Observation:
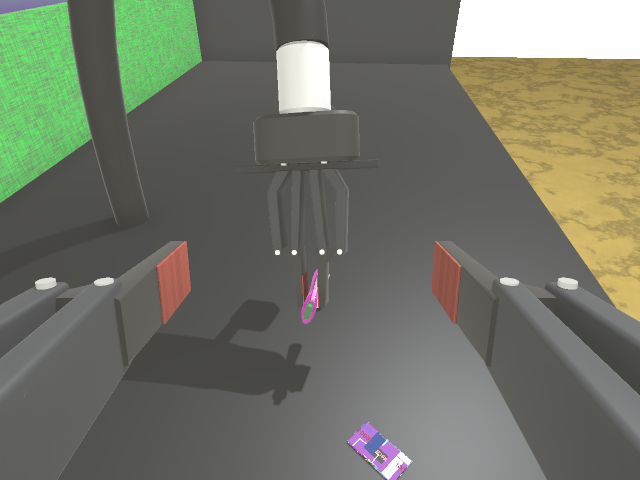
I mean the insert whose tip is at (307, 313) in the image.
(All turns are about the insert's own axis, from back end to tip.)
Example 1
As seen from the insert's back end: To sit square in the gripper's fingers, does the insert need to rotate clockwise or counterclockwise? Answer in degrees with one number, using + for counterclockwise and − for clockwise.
-19
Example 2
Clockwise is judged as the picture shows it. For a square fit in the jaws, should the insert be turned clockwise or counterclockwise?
Counterclockwise
